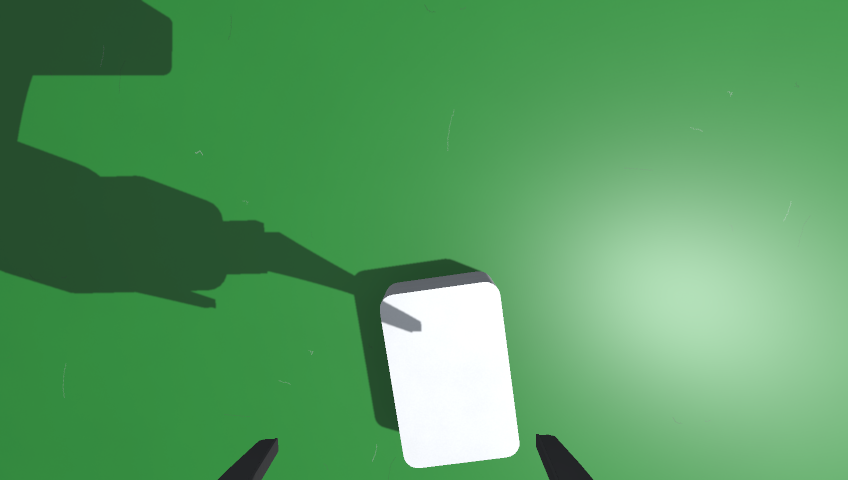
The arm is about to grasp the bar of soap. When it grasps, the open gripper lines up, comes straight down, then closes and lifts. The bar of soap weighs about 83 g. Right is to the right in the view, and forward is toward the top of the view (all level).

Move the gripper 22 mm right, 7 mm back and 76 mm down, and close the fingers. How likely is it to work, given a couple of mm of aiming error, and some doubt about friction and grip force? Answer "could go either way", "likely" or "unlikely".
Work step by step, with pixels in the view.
Open fingertips: (380, 364) and (541, 361)
Their height above the table: 8 mm
Way in: clear.
The fingers overlap it by 16 mm from their tips.
Width at the pads: 53 mm
Once gripped, the pads press on it about 5° from head-on.
Weight: about 83 g
Center of mass: (449, 366), 1 mm horizontally from the middle of where it's gripped
The pads can hold that.
Answer: likely

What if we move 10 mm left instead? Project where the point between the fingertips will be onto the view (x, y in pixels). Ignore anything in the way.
(374, 441)

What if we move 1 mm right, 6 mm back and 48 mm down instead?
(415, 387)

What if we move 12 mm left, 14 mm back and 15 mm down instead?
(372, 455)

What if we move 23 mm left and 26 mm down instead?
(347, 398)
